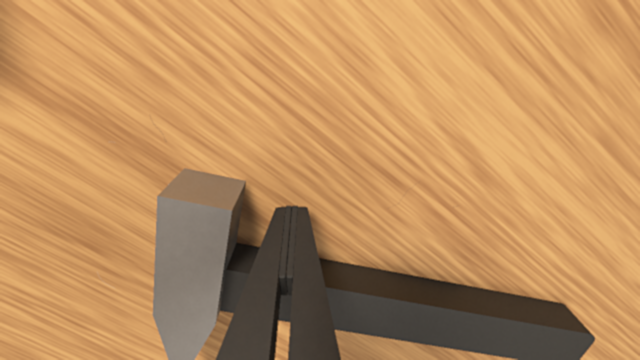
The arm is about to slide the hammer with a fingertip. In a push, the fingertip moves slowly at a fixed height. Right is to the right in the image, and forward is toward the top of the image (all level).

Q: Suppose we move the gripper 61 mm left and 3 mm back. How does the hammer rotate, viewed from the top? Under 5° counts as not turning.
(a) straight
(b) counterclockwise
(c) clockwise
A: b

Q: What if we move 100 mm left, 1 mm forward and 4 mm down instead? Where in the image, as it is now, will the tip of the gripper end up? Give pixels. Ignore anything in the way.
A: [66, 208]
